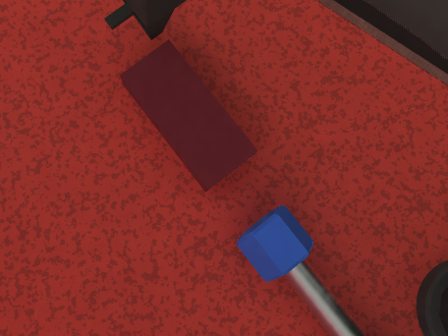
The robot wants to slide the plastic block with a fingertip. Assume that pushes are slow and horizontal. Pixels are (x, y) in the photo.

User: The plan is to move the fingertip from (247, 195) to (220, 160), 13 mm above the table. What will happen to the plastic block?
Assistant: It slides along with almost no turn.
